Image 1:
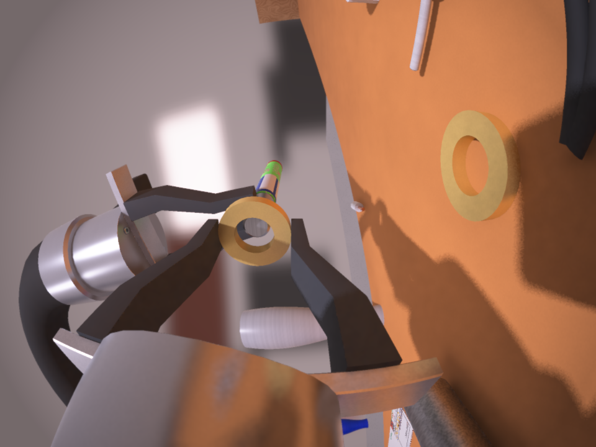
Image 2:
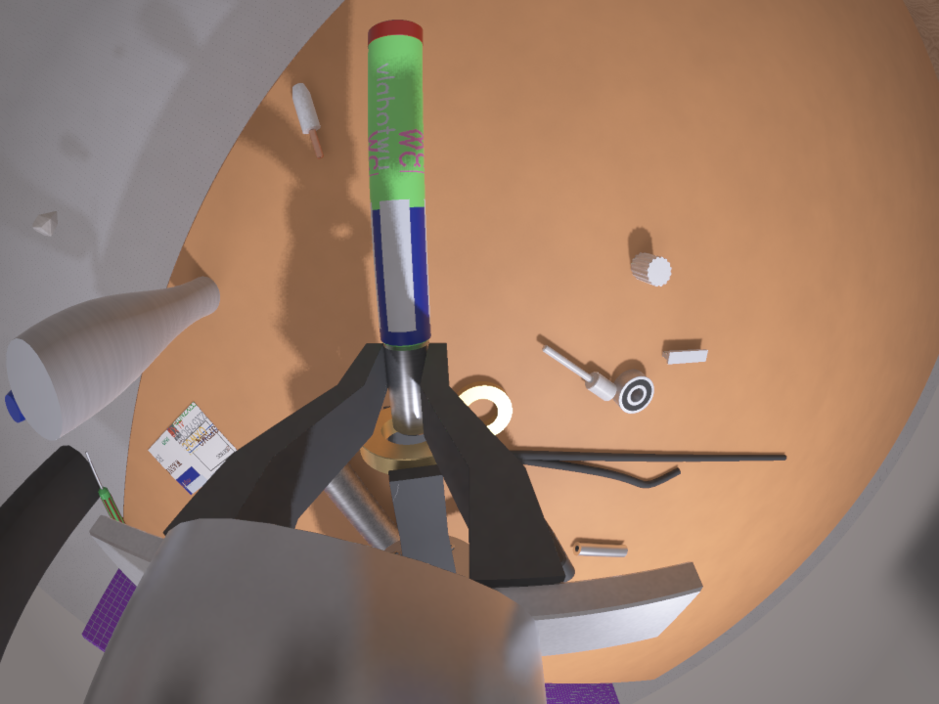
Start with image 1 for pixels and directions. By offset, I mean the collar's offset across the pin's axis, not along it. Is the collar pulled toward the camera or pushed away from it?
pushed
